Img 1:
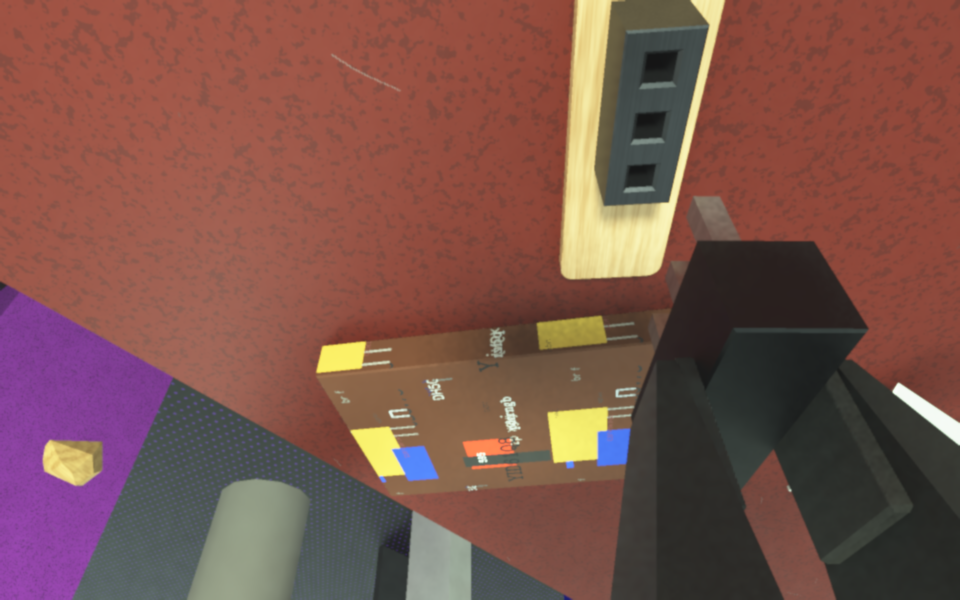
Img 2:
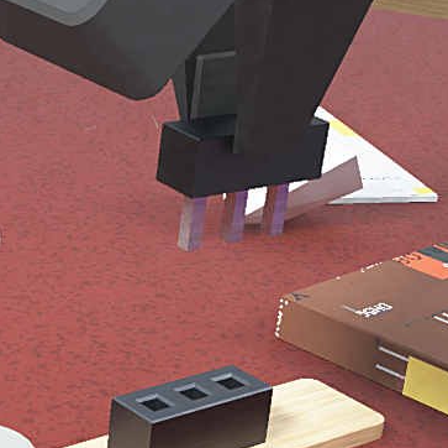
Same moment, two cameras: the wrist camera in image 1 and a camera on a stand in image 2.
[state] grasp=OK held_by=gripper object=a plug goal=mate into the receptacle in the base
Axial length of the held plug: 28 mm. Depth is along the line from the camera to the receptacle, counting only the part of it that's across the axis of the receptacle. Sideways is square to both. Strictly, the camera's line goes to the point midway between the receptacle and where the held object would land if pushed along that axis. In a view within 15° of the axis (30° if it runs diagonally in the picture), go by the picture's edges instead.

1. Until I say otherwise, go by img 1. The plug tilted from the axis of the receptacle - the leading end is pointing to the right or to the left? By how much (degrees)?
right, 1°

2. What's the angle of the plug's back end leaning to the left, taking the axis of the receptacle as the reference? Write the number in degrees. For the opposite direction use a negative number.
1

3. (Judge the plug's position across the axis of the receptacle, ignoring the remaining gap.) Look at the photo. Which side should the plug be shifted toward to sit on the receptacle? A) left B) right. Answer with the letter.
B

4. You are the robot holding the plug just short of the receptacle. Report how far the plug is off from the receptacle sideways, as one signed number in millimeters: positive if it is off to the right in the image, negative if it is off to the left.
-4.4 mm

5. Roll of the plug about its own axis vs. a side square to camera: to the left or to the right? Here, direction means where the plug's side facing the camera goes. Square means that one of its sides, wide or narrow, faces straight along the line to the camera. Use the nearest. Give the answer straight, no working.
right

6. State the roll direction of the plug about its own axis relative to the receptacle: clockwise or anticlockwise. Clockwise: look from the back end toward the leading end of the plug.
clockwise

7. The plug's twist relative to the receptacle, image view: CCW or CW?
CW
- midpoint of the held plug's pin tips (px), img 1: (679, 269)
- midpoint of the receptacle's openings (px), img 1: (650, 128)
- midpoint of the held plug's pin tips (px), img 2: (230, 240)
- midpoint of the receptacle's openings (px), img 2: (193, 391)
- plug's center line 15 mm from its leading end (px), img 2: (239, 177)
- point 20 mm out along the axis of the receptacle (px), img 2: (203, 315)
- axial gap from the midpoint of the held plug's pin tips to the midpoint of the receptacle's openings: 40.1 mm
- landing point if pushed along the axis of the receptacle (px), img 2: (209, 397)
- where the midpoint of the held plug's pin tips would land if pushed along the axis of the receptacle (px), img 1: (628, 135)

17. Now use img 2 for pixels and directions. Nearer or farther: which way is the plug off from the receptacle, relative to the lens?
Nearer

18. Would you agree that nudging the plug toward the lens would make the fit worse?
Yes
